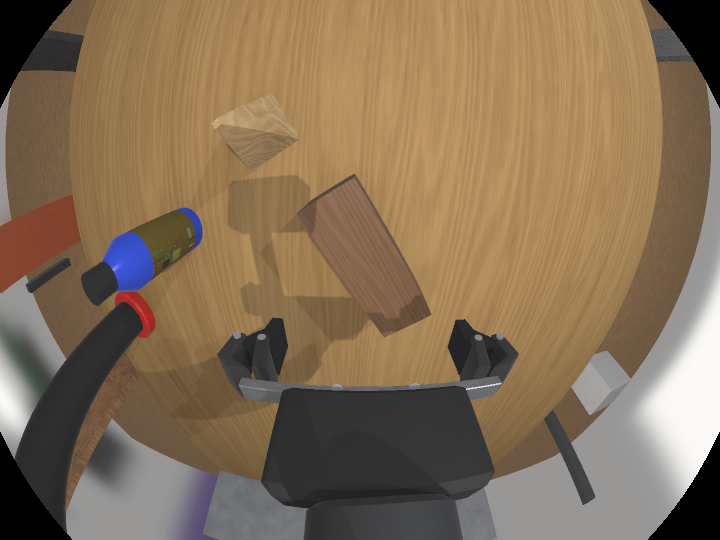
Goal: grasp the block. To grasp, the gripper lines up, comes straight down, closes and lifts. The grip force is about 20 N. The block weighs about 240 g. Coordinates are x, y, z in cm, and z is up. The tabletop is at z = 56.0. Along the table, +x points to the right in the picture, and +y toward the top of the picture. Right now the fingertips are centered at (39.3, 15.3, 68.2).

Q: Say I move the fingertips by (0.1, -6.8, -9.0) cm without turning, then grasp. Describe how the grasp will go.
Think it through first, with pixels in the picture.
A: Open fingertips: (316, 327) and (413, 328)
Their height above the table: 3.2 cm
Way in: clear.
The fingers overlap it by 2.6 cm from their tips.
They only catch its edge, so the first finger pushes it aside.
Answer: A finger catches its edge, and pushes it aside.

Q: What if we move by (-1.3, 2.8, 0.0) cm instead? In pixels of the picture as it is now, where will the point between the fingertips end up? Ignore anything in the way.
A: (347, 297)

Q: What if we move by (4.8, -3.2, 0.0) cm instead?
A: (435, 366)

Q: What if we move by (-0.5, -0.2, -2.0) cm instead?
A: (361, 319)

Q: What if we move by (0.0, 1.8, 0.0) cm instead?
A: (370, 311)

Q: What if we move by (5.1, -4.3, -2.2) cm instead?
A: (430, 354)

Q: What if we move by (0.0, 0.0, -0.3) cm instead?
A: (370, 332)

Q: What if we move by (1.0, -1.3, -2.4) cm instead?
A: (382, 327)

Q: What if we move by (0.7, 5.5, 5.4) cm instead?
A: (405, 315)
